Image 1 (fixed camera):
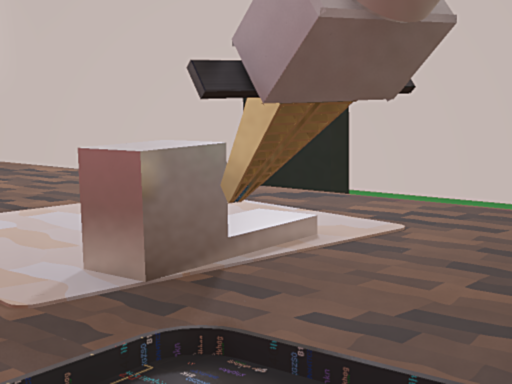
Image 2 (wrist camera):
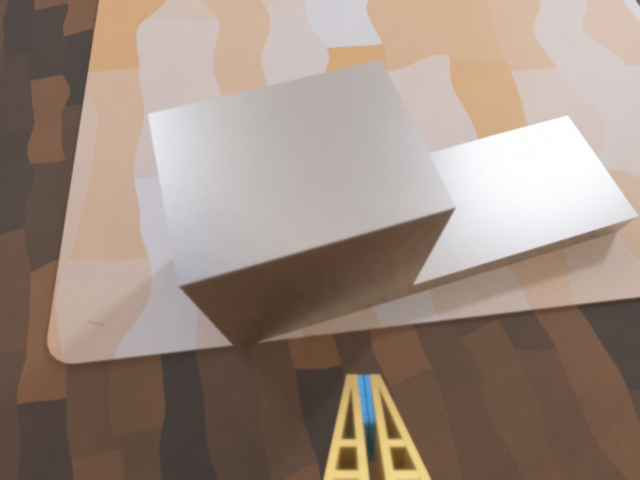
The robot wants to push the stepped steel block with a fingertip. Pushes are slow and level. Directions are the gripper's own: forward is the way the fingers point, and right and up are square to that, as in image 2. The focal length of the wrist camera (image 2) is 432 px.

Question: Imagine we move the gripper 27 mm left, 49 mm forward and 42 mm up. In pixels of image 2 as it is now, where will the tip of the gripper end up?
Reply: (272, 182)

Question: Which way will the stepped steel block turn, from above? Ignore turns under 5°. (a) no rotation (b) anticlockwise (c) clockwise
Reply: c
